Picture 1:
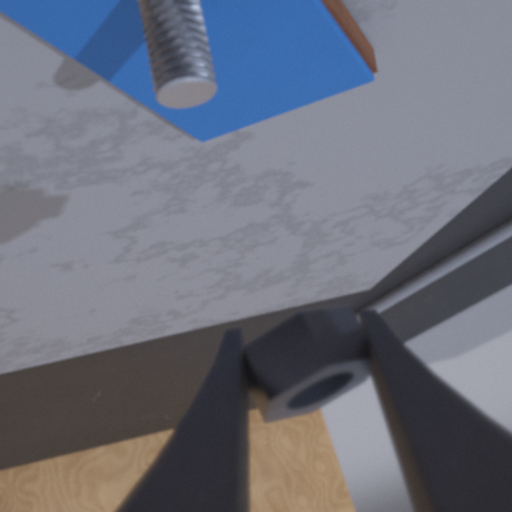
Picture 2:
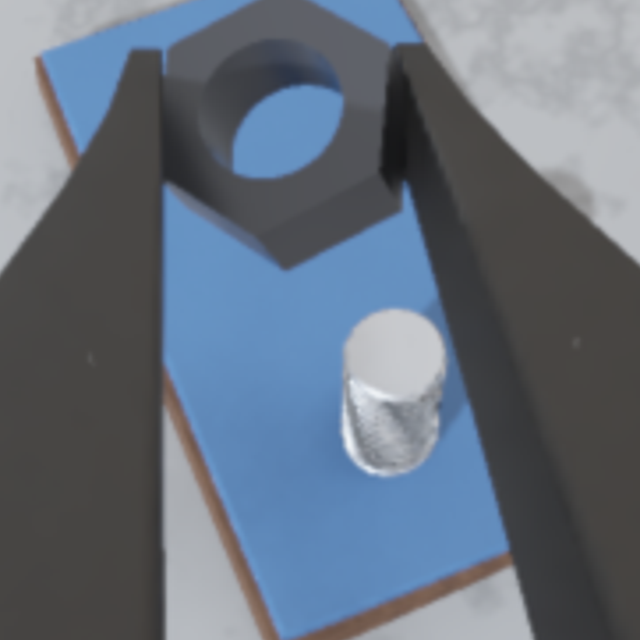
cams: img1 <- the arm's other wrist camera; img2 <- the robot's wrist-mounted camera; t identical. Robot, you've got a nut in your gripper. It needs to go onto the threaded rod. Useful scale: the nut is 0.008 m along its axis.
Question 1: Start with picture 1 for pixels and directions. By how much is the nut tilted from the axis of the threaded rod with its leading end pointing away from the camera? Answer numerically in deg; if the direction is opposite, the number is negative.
+11
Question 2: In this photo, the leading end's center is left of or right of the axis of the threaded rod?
Right
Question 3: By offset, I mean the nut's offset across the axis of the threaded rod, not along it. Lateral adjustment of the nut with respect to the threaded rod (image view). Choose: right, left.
Left
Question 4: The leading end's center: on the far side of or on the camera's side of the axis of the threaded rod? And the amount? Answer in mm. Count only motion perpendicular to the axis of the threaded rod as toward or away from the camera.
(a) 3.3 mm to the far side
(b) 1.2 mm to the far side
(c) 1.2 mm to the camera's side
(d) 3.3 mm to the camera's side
d
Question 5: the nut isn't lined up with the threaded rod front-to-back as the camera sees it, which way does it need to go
back, away from the camera
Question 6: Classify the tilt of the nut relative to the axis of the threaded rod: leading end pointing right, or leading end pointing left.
Left
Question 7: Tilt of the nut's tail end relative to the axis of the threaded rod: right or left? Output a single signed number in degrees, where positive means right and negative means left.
+14
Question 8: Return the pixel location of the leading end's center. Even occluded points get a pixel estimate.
[293, 337]
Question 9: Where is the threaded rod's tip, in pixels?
[186, 95]
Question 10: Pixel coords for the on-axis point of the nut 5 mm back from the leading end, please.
[309, 368]
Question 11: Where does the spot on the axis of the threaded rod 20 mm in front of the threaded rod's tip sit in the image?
[209, 215]
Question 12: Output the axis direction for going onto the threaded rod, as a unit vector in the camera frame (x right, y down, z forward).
[-0.19, -0.95, 0.24]
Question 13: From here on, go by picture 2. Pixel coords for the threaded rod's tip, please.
[395, 352]
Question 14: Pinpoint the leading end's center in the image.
[300, 150]
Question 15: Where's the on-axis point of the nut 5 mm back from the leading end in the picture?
[282, 125]
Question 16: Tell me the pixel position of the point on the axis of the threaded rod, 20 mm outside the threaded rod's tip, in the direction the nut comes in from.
[403, 248]
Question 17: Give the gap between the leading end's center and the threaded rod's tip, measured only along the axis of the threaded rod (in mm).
41.1
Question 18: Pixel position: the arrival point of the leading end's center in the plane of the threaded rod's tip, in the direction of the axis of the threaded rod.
[306, 387]
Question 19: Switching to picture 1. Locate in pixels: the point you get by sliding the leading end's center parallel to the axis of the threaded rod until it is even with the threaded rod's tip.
[239, 74]
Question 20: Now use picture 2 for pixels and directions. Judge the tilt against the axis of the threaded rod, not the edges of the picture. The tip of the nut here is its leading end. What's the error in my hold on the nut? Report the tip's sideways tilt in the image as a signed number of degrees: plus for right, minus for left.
13°
